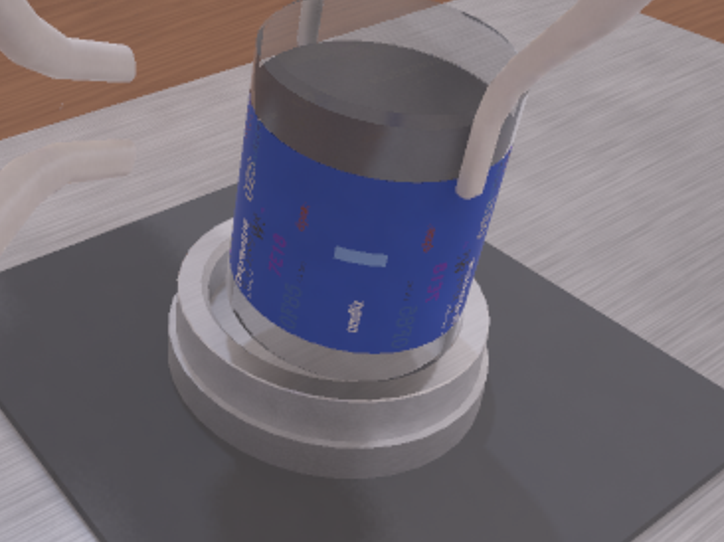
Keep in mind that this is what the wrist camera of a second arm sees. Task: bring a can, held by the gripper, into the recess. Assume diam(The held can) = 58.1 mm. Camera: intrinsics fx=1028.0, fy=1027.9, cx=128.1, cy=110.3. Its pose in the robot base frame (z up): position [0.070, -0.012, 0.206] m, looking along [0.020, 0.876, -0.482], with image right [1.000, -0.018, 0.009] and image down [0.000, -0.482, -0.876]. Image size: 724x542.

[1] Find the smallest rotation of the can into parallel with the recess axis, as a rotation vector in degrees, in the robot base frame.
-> [-4, -2, 0]

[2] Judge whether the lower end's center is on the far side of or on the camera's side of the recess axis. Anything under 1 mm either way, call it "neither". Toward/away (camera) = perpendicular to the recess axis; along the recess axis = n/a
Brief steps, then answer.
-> Lower end at (339, 299), recess at (330, 289)
Gap along the axis ≈ 11.1 mm
Pushed straight in, it lands at (335, 333)
Its miss has a component of 42.1 px towards the camera
Scale that way ≈ 2.38 px/mm
Offset = 42.1 / 2.38 = 17.7 mm
Answer: camera's side

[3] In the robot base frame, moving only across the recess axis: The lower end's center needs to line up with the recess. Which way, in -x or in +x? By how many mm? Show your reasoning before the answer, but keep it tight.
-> Move right ≈ -2.8 mm, along [0.96, -0.27, 0.00]
Move away from the camera ≈ 17.7 mm, along [0.27, 0.96, 0.00]
x: -2.8 × 0.96 + 17.7 × 0.27 = 2.1 mm
Answer: +x, 2.1 mm

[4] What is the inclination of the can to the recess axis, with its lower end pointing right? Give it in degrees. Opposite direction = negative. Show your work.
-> Lower end at (339, 299)
50 mm back along its center line: (373, 137)
If it were straight, that would be at (363, 129)
The difference has a component of 10.9 px right
At about 4.48 px/mm, that's 10.9 / 4.48 = 2.4 mm
Its upper end leans asin(2.4 / 50) = 3° that way, so its lower end points left
Answer: -3

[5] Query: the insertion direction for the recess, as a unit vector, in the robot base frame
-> [0.00, 0.00, -1.00]

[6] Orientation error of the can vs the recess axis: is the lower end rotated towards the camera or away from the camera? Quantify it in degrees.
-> away, 4°

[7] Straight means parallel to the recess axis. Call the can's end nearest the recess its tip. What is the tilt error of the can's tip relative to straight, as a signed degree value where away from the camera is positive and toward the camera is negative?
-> +4°
